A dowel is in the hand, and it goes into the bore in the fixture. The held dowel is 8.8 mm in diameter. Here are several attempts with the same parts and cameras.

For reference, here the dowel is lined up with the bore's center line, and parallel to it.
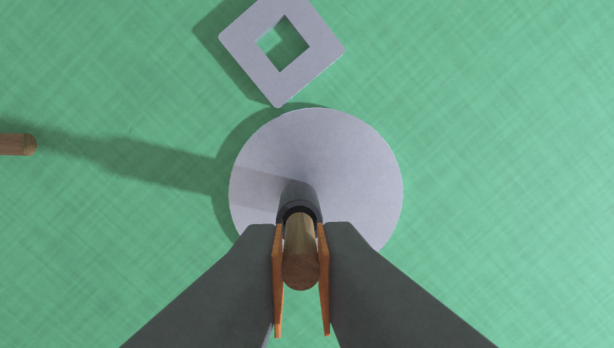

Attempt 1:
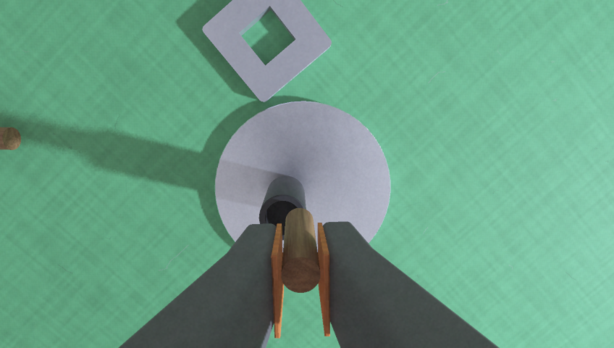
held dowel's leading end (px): (299, 221)
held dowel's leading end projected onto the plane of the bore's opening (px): (299, 218)

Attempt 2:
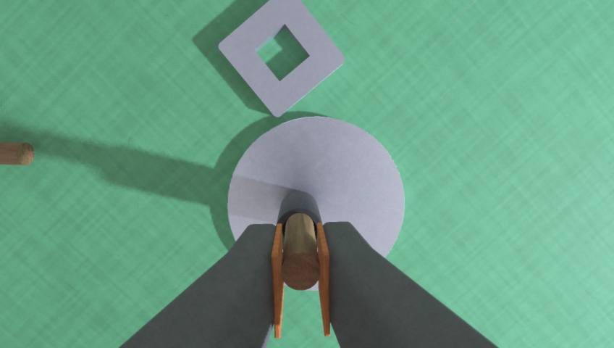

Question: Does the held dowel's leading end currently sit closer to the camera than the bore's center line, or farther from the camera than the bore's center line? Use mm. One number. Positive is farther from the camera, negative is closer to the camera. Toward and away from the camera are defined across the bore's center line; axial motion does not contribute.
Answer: -2.0
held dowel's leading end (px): (299, 226)
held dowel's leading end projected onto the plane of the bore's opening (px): (299, 226)

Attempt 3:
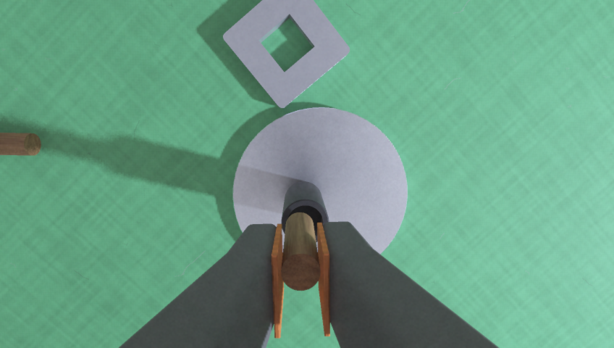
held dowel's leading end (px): (299, 225)
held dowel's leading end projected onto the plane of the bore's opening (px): (299, 223)

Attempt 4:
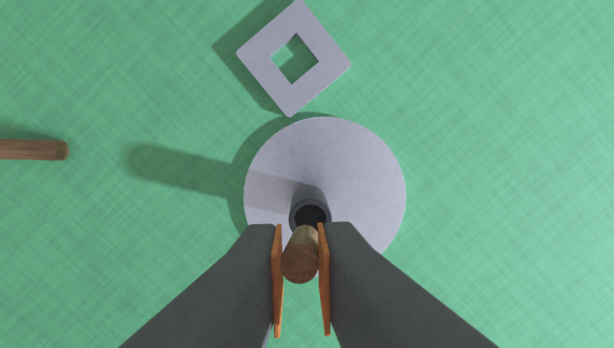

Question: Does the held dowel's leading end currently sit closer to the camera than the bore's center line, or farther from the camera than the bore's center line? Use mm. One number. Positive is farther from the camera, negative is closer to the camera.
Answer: 2.3
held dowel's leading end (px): (305, 238)
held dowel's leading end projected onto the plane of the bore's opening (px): (305, 227)

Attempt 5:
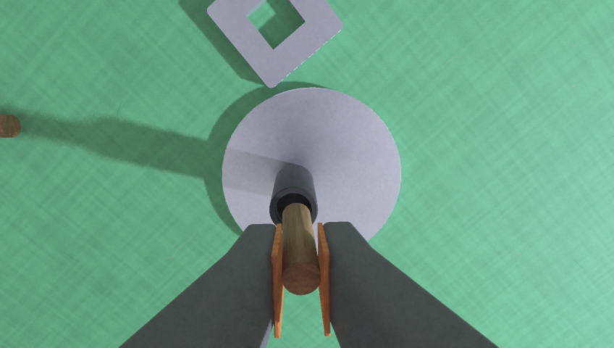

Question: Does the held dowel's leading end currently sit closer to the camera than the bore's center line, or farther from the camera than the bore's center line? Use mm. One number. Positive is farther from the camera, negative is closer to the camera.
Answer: 1.3
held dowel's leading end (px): (296, 215)
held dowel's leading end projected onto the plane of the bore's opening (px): (296, 214)

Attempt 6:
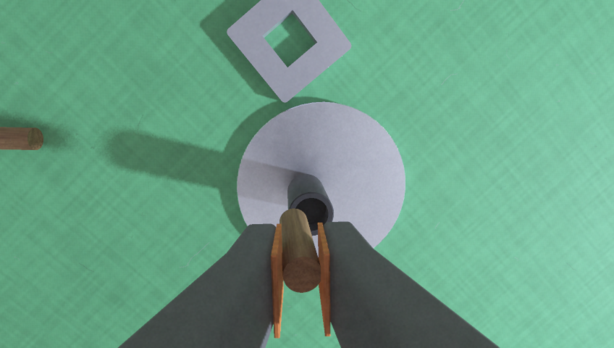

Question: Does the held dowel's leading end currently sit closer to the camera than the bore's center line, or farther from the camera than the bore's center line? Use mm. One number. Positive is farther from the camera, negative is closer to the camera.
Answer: -1.2
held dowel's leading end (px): (293, 221)
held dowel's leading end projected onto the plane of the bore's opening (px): (292, 214)

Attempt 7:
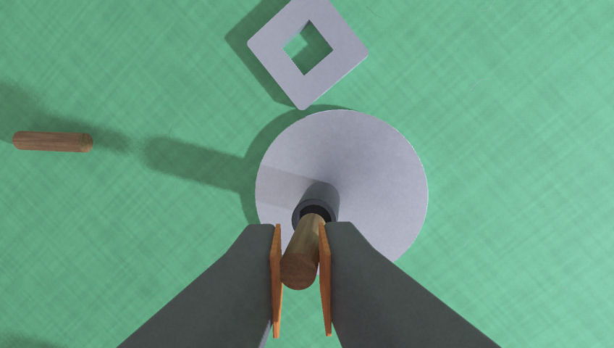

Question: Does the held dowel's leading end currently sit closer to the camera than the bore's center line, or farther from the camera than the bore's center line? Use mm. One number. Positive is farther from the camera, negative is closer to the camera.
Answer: -0.2
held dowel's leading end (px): (312, 226)
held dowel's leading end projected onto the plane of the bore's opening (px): (314, 220)
